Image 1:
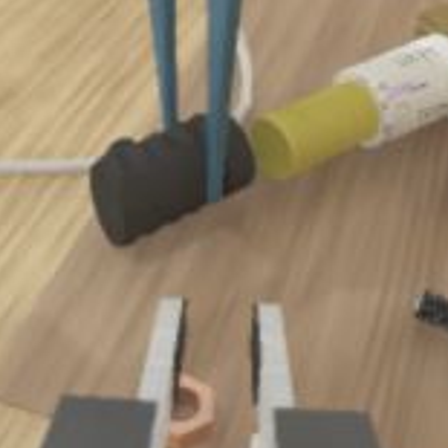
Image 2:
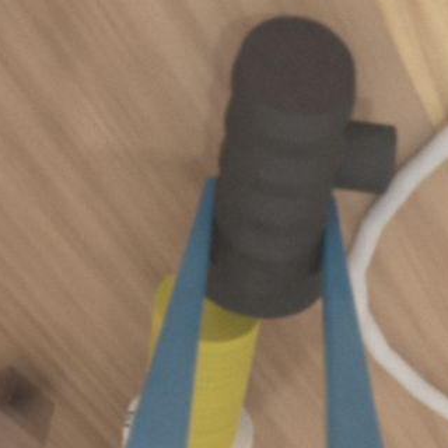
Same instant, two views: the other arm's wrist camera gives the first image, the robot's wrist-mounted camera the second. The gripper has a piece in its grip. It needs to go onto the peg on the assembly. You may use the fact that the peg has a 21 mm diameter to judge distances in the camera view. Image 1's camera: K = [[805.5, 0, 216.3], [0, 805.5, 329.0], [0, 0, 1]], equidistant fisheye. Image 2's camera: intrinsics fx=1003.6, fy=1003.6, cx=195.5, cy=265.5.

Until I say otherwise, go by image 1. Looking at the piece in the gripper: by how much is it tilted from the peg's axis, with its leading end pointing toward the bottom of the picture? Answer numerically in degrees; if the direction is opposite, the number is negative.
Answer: 0.0

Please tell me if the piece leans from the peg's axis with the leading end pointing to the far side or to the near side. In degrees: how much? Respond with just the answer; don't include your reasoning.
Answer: 0.0°

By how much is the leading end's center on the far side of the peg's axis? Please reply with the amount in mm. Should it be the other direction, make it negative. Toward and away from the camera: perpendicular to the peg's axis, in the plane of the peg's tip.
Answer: 5.5
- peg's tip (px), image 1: [271, 149]
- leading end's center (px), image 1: [229, 148]
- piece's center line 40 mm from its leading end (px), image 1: [119, 199]
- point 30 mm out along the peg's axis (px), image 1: [193, 186]
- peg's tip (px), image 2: [208, 303]
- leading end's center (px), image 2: [256, 270]
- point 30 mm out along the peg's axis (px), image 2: [227, 180]
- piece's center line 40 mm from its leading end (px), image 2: [292, 87]
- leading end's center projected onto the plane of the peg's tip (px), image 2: [249, 309]
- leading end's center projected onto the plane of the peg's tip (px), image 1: [255, 136]
